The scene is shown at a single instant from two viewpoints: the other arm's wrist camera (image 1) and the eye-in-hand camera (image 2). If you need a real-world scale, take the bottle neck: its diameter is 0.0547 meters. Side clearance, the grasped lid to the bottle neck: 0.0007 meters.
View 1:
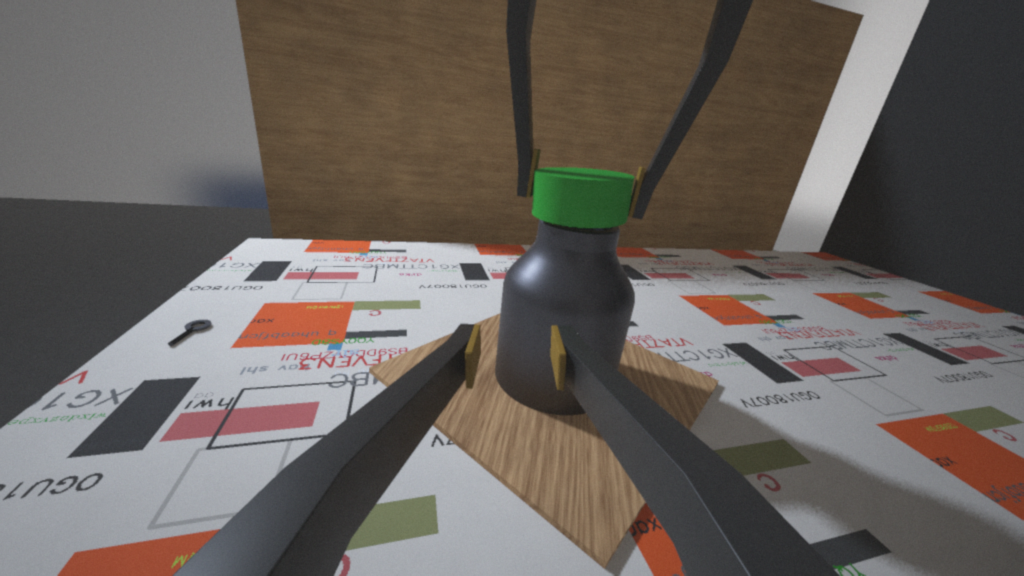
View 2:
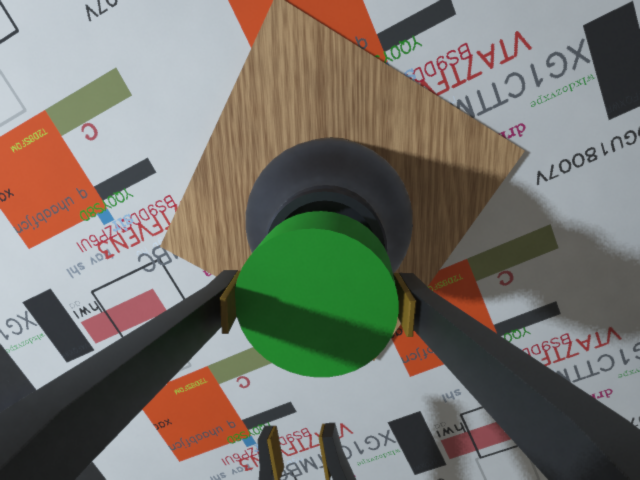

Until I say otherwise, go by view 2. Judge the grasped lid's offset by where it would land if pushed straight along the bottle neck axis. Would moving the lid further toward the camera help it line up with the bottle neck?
Yes
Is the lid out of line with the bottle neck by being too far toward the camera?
No
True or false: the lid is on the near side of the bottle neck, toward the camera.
False
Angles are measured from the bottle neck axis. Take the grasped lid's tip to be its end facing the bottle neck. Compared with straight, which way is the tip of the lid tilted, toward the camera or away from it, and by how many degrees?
Toward the camera, 2°
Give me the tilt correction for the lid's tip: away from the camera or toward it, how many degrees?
Away from the camera, 2°
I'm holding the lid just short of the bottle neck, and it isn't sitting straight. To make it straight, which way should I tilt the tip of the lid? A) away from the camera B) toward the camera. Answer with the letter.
A
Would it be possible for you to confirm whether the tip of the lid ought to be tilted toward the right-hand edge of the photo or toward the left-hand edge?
It ought to be tilted toward the left-hand edge.
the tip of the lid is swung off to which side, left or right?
right
